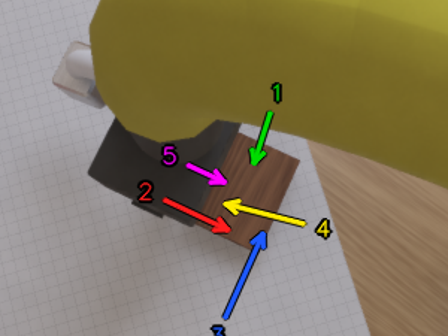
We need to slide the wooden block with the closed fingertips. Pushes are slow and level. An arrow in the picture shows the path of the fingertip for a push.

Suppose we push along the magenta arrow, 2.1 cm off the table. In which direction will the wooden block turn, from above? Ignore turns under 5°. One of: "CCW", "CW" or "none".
none
